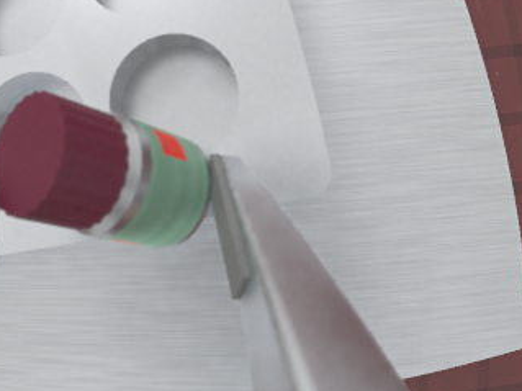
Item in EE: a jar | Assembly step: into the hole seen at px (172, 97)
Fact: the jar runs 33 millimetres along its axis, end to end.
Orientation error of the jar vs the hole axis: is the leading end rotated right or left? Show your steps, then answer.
Leading end at [175, 194]
30 mm back along its center line: [41, 157]
If it were straight, that would be at [136, 191]
The difference has a component of 106.1 px left
At about 6.71 px/mm, that's 106.1 / 6.71 = 15.8 mm
Its tail end leans asin(15.8 / 30) = 32° that way, so its leading end points right
So: right
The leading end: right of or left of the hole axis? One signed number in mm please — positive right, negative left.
1.2
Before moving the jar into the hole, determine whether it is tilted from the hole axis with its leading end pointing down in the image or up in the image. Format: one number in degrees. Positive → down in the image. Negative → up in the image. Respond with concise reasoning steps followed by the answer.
Leading end at [175, 194]
30 mm back along its center line: [41, 157]
If it were straight, that would be at [136, 191]
The difference has a component of 37.8 px up in the image
At about 7.07 px/mm, that's 37.8 / 7.07 = 5.3 mm
Its tail end leans asin(5.3 / 30) = 10° that way, so its leading end points down in the image
So: 10
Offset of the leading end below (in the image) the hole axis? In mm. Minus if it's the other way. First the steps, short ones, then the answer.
Leading end at [175, 194], hole at [172, 97]
Gap along the axis ≈ 5.6 mm
Pushed straight in, it lands at [180, 194]
Its miss has a component of 98.1 px down in the image
Scale that way ≈ 5.18 px/mm
Offset = 98.1 / 5.18 = 18.9 mm
So: 18.9
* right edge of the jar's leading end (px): [210, 188]
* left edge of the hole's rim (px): [109, 100]
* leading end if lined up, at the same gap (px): [167, 92]
